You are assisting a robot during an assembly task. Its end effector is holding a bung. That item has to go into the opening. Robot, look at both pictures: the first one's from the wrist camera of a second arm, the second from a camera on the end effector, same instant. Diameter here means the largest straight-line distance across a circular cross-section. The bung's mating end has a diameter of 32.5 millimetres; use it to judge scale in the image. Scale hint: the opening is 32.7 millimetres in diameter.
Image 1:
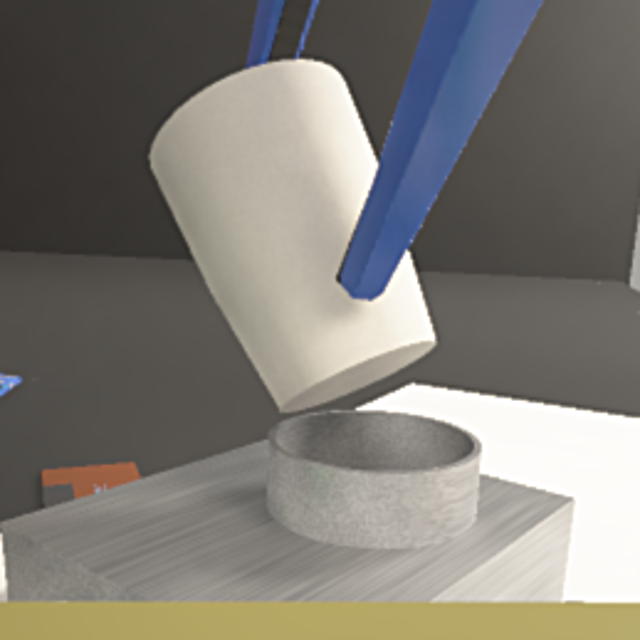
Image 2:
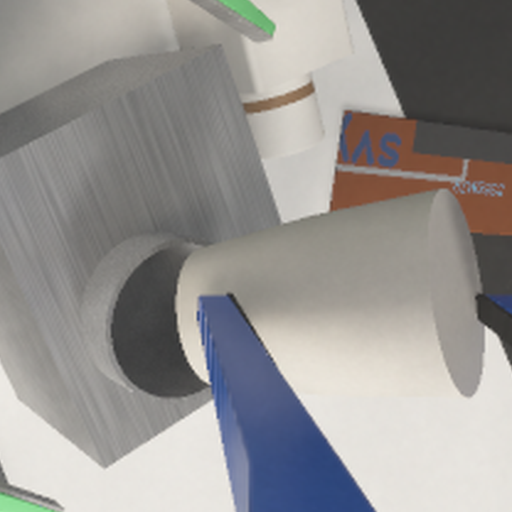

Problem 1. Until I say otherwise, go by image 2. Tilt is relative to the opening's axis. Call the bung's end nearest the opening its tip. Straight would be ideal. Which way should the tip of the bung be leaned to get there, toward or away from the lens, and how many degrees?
Away from the lens, 24.3°
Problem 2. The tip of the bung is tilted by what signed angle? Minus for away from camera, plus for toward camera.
+24.3°
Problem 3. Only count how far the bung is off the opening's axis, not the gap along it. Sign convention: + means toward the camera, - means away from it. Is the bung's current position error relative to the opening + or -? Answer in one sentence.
The error is +.
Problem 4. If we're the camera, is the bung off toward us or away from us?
toward us
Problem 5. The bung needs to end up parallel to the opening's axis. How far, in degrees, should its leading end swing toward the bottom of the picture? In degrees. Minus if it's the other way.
-23.5
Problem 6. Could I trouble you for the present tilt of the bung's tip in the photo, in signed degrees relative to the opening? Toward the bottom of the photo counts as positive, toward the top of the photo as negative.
+23.5°
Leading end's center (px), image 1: (358, 377)
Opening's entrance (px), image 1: (374, 437)
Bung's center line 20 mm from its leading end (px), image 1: (308, 265)
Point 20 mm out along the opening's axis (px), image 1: (380, 316)
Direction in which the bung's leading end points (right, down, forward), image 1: [0.40, 0.91, -0.09]
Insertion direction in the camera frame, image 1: [-0.03, 0.96, 0.29]
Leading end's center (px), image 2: (210, 316)
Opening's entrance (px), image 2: (181, 322)
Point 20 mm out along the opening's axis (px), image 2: (239, 344)
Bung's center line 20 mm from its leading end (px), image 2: (311, 306)
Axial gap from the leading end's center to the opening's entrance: 10.4 mm
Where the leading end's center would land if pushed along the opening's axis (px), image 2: (182, 305)
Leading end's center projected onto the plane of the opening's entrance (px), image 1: (355, 439)
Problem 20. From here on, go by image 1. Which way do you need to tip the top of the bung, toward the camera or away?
toward
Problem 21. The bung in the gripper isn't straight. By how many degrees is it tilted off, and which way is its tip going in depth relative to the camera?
21.3°, tip toward the camera
